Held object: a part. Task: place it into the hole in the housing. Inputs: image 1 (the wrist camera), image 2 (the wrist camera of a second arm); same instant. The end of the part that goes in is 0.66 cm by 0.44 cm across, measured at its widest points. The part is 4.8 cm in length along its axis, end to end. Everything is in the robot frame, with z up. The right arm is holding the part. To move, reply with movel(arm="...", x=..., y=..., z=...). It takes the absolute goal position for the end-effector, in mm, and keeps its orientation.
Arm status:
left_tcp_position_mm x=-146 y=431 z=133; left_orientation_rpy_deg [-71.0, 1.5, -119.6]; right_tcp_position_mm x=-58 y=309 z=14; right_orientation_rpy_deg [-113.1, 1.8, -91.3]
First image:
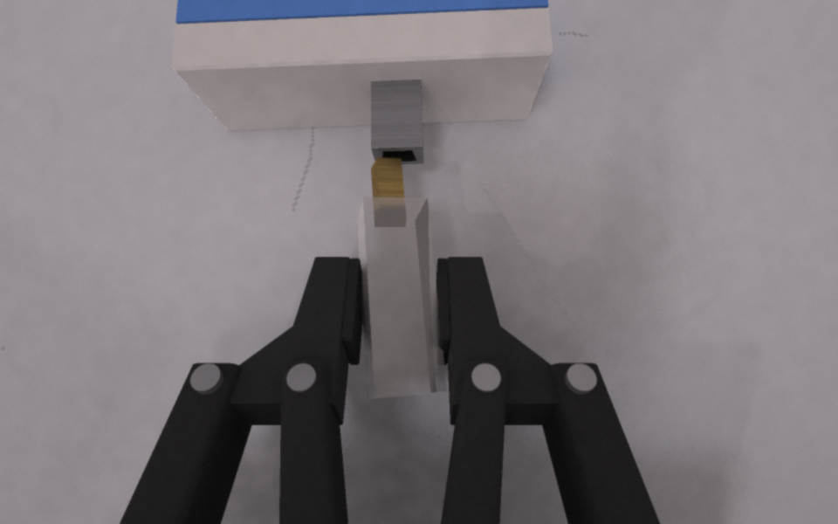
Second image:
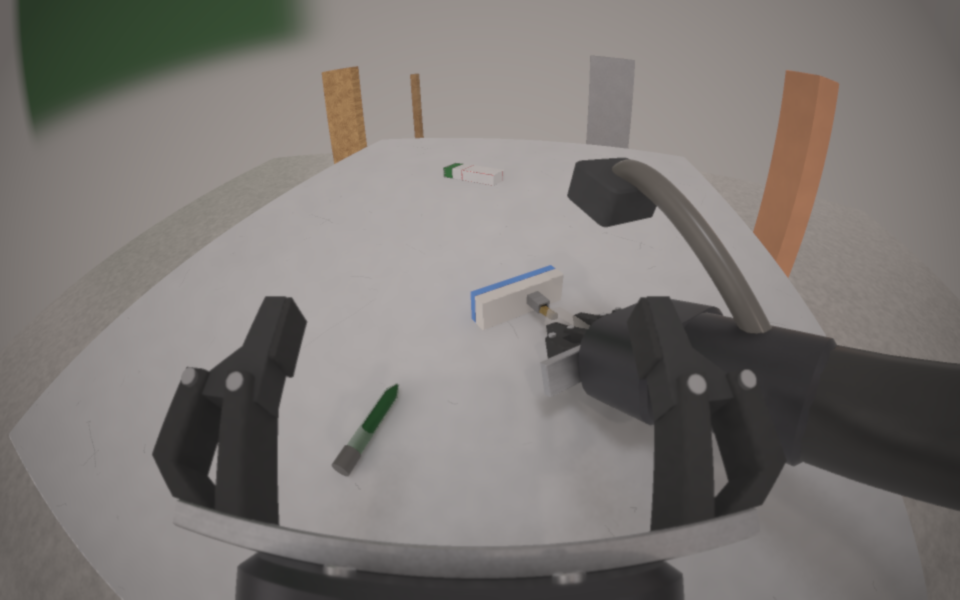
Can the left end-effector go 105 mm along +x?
movel(arm="left", x=-41, y=431, z=133)
